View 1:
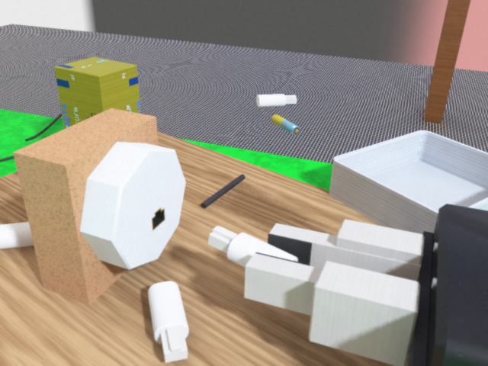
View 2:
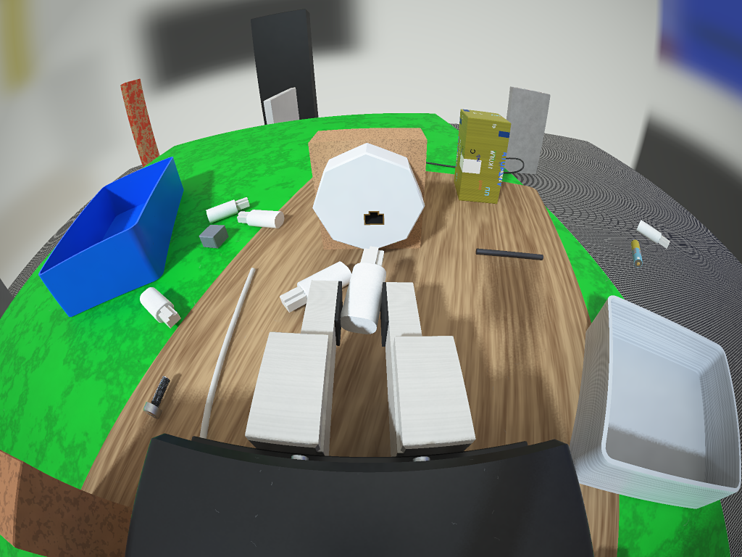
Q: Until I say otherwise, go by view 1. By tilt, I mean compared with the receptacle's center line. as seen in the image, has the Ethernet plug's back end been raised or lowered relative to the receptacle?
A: it's been lowered.

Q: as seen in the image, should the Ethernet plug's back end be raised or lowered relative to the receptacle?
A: it should be raised.

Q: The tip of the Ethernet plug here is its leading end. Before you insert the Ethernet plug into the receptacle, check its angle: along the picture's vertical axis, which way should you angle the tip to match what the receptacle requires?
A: Down

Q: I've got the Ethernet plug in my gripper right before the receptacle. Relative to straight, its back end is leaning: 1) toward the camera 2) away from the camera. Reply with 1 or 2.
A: 1

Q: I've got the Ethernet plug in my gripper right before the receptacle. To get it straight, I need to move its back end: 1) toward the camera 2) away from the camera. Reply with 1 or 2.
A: 2

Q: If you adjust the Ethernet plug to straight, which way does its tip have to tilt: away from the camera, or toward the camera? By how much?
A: Toward the camera, 3 degrees
